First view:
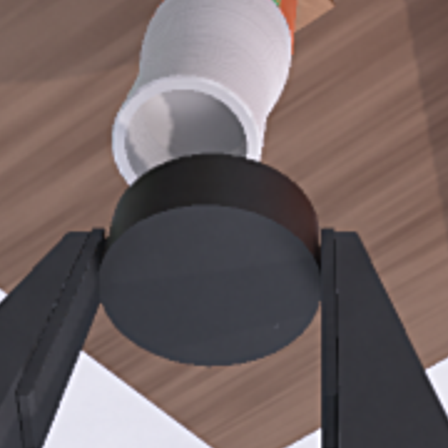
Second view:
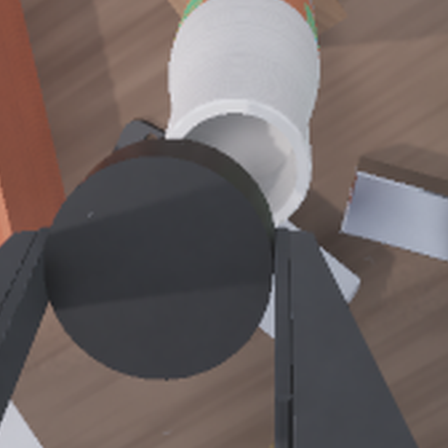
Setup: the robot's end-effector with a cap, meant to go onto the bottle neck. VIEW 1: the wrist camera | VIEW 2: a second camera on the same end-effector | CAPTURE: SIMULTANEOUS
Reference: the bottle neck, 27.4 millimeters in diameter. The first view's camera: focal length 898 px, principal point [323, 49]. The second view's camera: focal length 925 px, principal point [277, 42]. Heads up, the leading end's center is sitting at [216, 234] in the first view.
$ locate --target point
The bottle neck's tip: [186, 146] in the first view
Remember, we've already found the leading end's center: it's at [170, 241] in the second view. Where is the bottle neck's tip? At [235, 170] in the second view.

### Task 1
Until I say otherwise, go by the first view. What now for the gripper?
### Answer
Tilt the cap's rear end 5 degrees to the left and 11 degrees nearer to the camera, pivoting on its leading end. Shift the cap 0.88 cm to the left. Then guide it straight on.
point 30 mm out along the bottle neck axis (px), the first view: [157, 231]
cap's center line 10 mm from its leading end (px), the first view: [211, 282]
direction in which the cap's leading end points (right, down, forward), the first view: [-0.03, -0.51, 0.86]
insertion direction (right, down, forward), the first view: [0.00, -0.32, 0.95]
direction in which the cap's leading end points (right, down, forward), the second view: [0.03, -0.12, 0.99]
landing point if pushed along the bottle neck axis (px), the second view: [187, 160]
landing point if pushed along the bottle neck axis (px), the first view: [233, 156]

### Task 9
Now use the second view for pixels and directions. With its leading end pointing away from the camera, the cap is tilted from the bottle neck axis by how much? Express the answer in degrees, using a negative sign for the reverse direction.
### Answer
11
